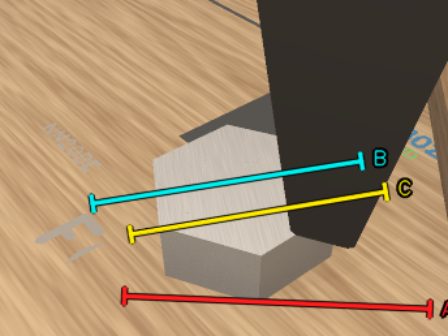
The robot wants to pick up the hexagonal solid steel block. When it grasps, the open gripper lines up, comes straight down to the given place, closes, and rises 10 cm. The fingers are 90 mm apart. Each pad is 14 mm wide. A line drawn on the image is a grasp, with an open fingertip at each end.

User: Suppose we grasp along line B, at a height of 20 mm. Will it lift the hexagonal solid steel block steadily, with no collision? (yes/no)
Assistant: yes
